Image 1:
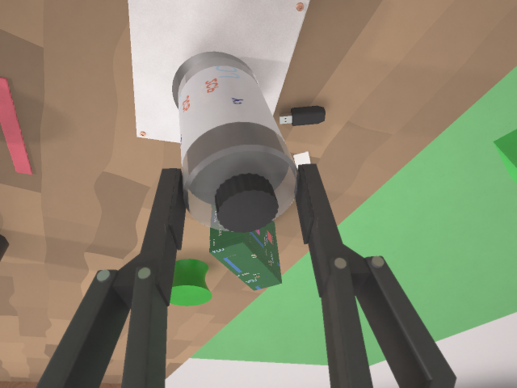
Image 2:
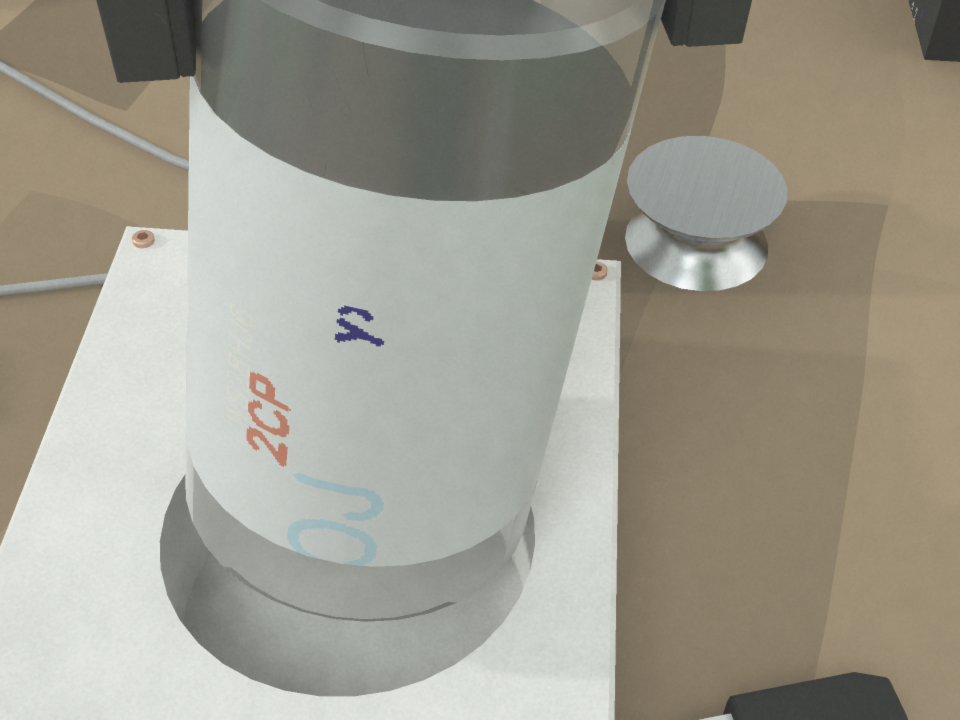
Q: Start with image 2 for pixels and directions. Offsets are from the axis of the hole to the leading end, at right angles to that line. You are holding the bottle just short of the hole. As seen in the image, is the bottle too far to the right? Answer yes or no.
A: Yes
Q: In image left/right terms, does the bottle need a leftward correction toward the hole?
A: Yes
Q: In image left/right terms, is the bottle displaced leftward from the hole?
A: No
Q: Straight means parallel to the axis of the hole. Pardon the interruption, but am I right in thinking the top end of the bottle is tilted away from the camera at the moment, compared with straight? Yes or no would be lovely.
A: Yes
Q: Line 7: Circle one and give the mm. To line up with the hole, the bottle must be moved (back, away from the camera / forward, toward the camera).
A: Forward, toward the camera, 2.7 mm
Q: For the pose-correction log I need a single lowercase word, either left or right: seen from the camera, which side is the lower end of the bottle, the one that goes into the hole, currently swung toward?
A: left
